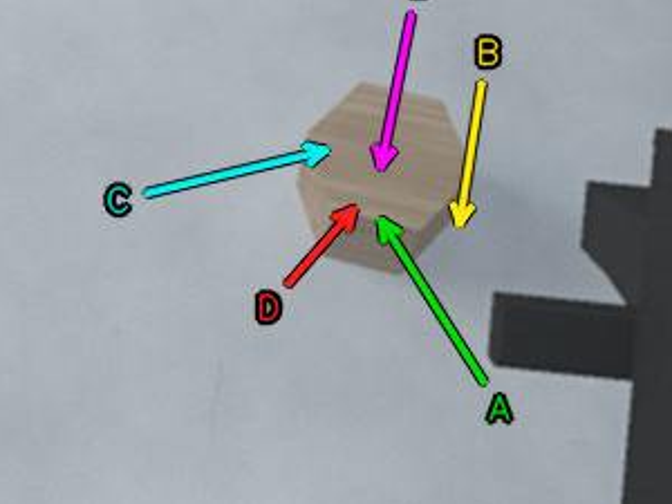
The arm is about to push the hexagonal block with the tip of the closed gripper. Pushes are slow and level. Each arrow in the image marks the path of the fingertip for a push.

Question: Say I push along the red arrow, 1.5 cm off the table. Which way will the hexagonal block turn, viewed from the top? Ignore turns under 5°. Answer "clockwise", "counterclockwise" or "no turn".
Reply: no turn
